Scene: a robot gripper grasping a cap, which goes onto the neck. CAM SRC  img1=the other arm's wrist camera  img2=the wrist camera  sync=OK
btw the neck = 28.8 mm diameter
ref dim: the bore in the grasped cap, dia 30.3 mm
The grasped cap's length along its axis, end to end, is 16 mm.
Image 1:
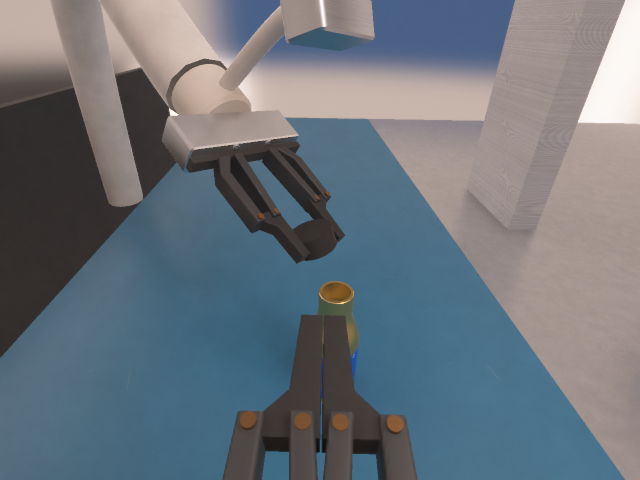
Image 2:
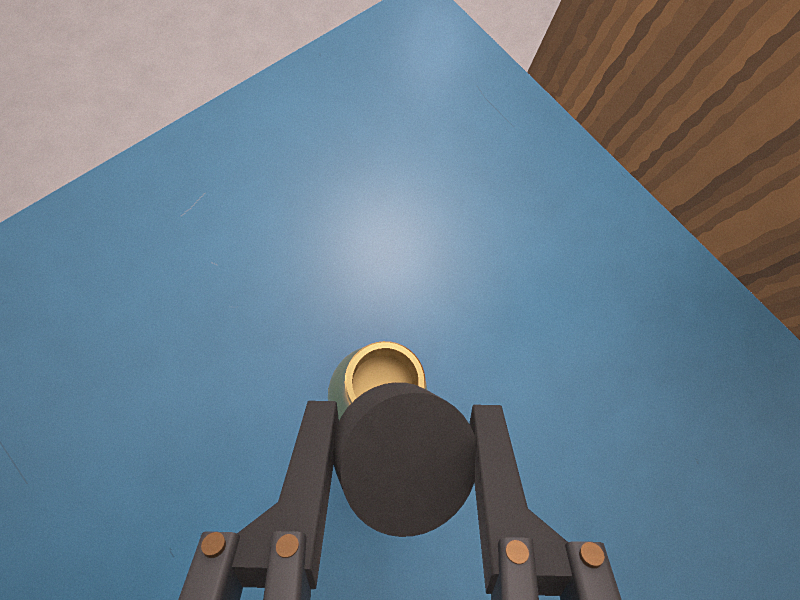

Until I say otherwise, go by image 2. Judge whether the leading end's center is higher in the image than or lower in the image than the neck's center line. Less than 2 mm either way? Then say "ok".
lower
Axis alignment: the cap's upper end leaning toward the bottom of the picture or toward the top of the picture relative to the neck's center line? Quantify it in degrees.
down, 16°
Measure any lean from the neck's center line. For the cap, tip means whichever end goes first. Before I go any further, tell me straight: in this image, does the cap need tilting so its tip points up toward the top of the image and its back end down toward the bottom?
No
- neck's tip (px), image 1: [336, 291]
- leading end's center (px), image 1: [315, 247]
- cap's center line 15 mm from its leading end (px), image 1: [310, 231]
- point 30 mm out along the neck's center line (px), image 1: [338, 261]
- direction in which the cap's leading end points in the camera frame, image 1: [0.29, 0.83, 0.47]
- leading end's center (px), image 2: [395, 445]
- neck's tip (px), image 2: [385, 380]
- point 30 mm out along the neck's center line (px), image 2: [392, 368]
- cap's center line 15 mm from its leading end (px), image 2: [410, 462]
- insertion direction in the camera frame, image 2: [-0.10, 0.28, 0.95]
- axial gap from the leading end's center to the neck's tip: 33.2 mm
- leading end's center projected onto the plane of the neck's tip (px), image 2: [386, 445]
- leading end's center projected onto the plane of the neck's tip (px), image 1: [314, 281]
